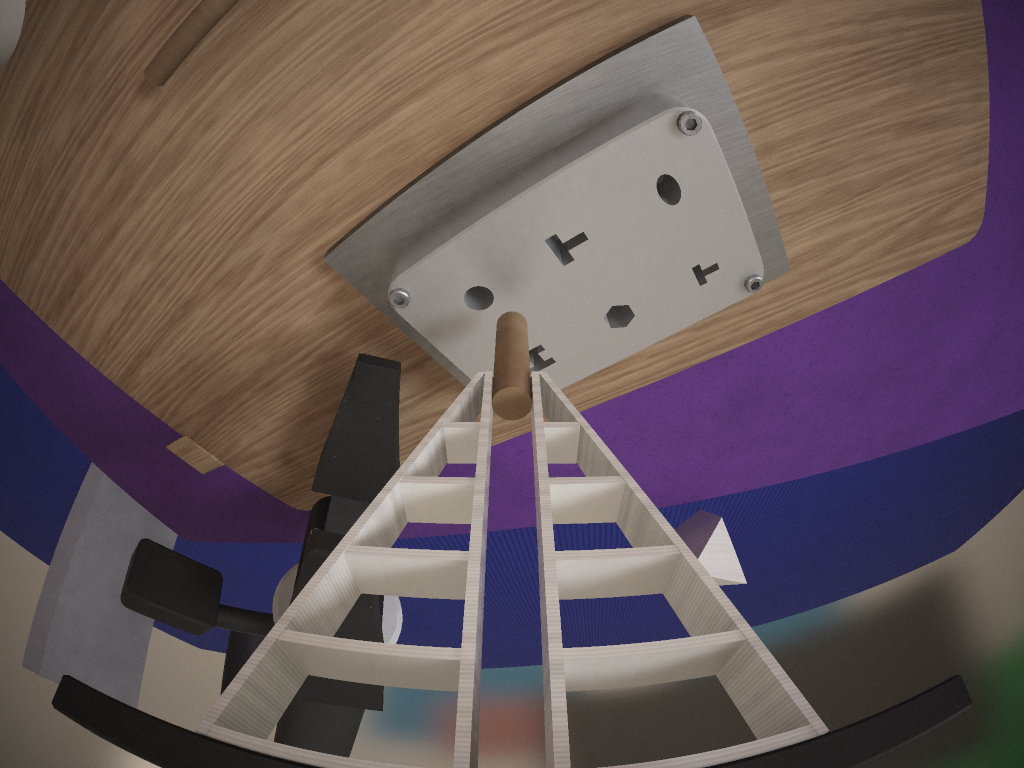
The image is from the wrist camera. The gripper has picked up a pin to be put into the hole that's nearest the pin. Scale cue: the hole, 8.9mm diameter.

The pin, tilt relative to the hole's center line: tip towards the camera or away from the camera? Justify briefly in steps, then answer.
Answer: If it were straight, the pin would be seen about 39° from end-on
It's seen about 26° from end-on
Its rear end leans 39 - 26 = 13° towards the camera, so its tip points away from the camera
So: Away

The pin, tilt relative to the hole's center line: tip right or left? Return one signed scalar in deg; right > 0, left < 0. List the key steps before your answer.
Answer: Tip at [511, 325]
30 mm back along its center line: [511, 383]
If it were straight, that would be at [518, 405]
The difference has a component of 5.9 px left
At about 4.34 px/mm, that's 5.9 / 4.34 = 1.4 mm
Its rear end leans asin(1.4 / 30) = 3° that way, so its tip points right
So: 3

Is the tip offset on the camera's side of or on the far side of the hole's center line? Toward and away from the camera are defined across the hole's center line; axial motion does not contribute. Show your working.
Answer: Tip at [511, 325], hole at [478, 298]
Gap along the axis ≈ 10.9 mm
Pushed straight in, it lands at [510, 302]
Its miss has a component of 5.0 px away from the camera
Scale that way ≈ 2.71 px/mm
Offset = 5.0 / 2.71 = 1.8 mm
So: Far side

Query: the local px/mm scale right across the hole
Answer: 3.4

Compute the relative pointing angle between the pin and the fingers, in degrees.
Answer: 0 degrees

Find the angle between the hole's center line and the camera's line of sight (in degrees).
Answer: 36 degrees

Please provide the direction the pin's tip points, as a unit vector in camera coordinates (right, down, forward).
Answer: [0.00, -0.54, 0.84]

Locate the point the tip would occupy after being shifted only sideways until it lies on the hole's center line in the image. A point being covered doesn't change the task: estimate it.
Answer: [478, 321]
